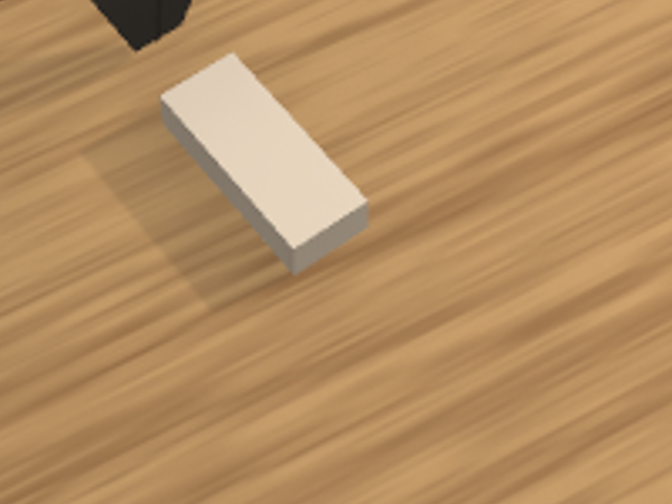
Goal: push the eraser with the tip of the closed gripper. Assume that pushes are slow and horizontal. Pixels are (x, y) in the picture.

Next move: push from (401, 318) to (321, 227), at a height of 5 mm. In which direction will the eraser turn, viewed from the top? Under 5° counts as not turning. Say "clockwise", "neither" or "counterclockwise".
neither
